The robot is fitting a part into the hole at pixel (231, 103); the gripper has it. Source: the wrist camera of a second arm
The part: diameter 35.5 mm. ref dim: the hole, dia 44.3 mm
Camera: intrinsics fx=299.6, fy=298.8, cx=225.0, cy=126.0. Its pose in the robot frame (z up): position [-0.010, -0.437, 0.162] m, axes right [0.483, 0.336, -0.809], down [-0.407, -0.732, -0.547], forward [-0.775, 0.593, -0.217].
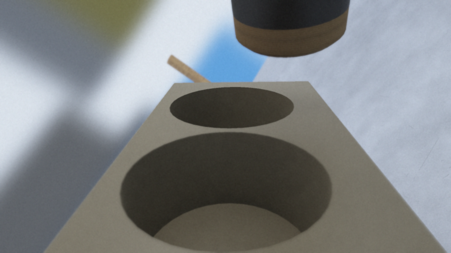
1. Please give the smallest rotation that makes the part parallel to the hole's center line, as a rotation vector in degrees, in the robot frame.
[-13, -1, 15]
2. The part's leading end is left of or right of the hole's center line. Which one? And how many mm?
right, 19 mm
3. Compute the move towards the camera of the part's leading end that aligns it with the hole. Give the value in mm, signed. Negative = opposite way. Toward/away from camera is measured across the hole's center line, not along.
4
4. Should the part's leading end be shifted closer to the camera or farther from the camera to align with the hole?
closer
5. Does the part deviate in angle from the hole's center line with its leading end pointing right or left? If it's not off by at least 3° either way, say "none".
right
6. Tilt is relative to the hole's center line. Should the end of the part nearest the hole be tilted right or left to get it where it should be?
left
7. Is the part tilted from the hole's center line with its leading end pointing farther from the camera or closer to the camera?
farther
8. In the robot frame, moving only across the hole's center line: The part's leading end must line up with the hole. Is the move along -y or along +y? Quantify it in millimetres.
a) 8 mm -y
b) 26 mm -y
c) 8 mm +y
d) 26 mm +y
a
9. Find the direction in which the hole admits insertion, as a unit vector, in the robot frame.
[-0.67, -0.43, -0.61]
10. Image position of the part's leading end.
(288, 33)
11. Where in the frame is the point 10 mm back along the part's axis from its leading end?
(288, 3)
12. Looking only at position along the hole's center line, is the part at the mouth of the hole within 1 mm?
no
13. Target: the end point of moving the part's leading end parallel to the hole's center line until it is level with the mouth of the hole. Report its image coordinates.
(284, 101)
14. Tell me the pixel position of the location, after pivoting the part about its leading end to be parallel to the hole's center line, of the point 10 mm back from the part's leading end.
(290, 1)
